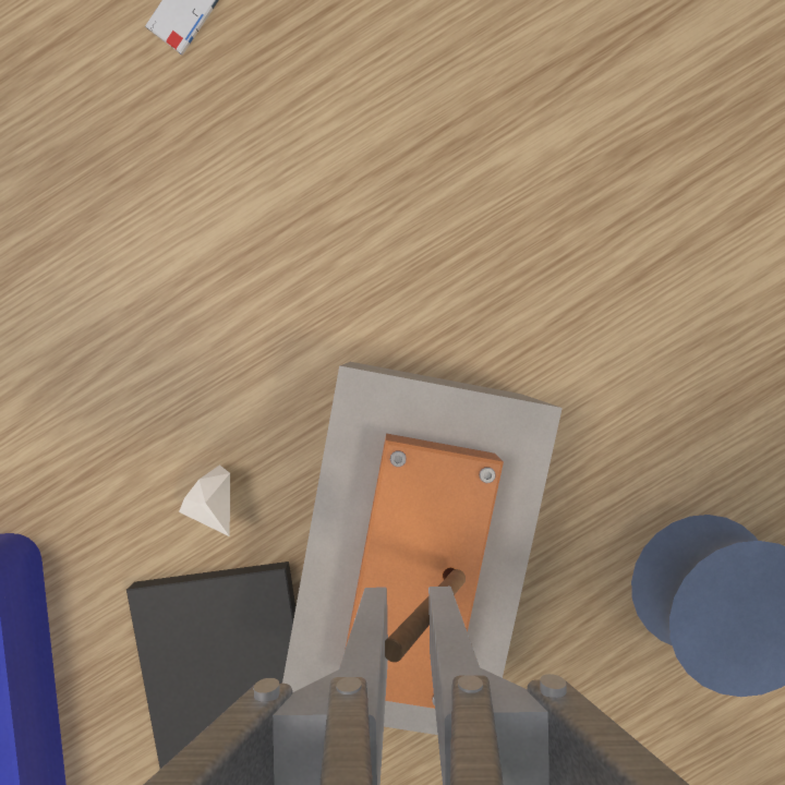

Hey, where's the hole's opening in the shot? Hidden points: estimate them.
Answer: (450, 575)

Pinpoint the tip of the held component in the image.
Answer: (458, 577)

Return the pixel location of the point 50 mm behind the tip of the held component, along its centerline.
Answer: (404, 637)

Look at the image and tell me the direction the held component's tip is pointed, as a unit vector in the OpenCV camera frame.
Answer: [0.39, 0.04, 0.92]

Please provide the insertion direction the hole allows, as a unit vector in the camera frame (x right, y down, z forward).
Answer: [-0.03, -0.09, 1.00]

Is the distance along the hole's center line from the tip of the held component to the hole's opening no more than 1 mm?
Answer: No

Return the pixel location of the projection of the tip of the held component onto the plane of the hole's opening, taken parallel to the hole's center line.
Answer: (455, 568)

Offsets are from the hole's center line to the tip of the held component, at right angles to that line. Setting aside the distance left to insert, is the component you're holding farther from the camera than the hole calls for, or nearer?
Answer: Nearer

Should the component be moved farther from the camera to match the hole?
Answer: Yes

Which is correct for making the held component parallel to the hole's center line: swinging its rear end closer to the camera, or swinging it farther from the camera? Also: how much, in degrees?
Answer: Farther, 15 degrees

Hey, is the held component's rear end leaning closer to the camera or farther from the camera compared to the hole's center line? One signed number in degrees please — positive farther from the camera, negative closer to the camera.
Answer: -15

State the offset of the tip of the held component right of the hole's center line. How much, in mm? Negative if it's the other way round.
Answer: 2.5

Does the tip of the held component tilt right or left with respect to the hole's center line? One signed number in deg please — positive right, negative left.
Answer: 22
